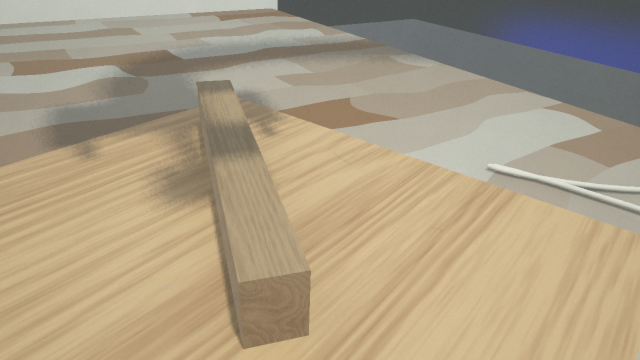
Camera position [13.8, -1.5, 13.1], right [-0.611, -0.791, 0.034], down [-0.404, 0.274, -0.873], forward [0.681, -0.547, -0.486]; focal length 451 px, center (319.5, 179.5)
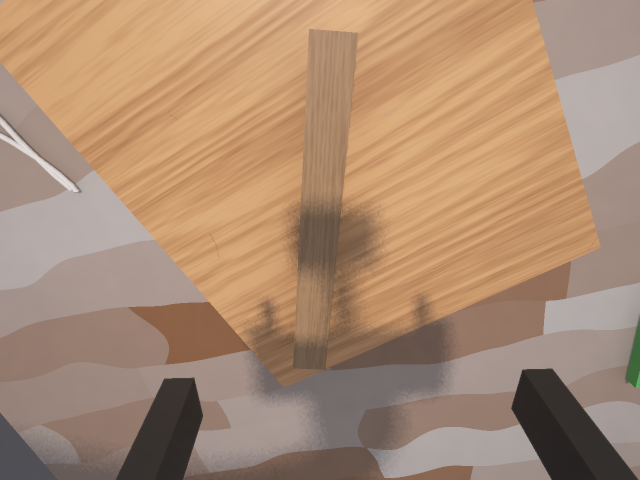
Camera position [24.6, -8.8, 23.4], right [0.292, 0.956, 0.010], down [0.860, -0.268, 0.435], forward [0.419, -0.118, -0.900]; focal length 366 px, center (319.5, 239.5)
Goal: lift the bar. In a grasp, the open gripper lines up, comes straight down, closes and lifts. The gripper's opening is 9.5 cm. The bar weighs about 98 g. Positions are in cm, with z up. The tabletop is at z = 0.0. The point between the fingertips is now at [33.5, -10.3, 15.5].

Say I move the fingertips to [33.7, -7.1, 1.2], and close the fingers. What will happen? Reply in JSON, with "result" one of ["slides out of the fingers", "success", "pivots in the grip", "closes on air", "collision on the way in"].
{"result": "collision on the way in"}
